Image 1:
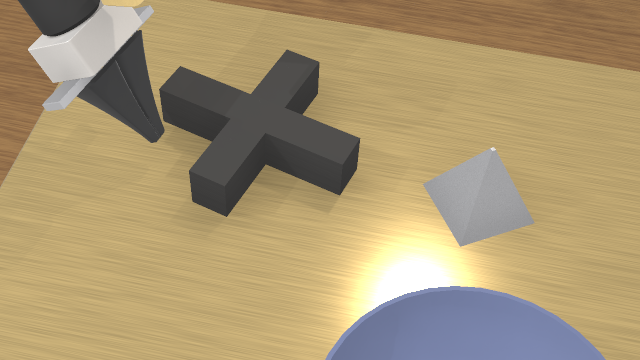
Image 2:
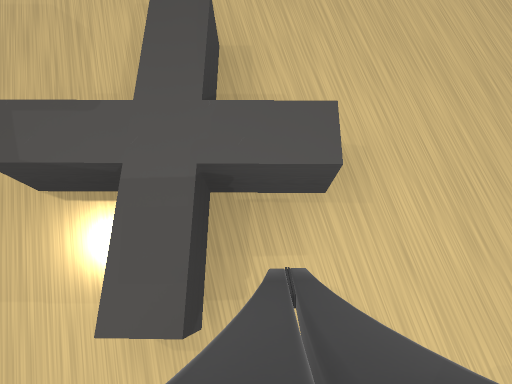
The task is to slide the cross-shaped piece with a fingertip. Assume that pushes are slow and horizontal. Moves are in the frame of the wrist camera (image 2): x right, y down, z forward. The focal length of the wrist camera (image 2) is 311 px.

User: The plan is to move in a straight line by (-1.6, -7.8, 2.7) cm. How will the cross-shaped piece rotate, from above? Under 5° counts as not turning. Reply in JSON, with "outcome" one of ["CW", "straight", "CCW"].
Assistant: {"outcome": "CCW"}
